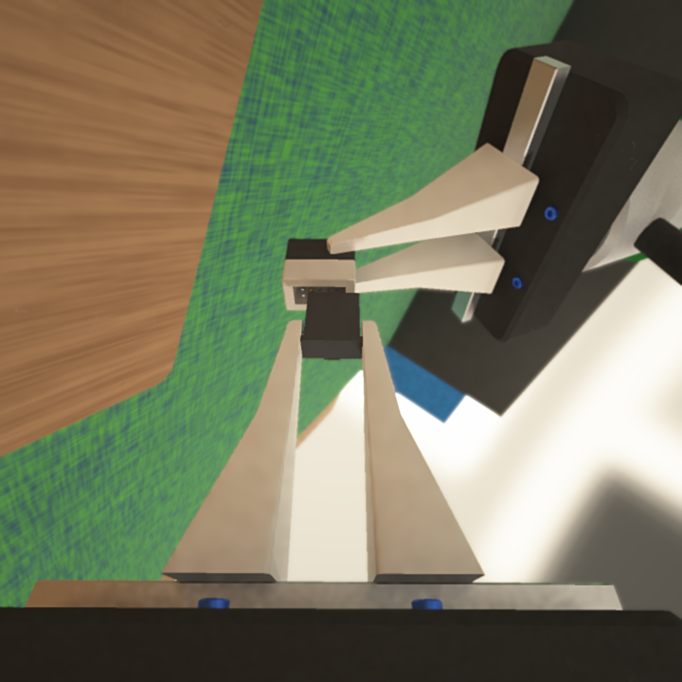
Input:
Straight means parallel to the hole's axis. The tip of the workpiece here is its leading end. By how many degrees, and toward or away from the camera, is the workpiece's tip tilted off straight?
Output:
3 degrees, away from the camera.
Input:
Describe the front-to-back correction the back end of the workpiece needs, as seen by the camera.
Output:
Leaning away from the camera
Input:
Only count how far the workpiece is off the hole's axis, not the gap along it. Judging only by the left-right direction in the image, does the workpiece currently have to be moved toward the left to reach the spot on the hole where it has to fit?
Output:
Yes
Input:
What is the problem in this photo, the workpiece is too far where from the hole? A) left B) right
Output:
B
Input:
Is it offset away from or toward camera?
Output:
Away
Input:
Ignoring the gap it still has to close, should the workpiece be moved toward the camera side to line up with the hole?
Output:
Yes
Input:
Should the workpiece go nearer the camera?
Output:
Yes
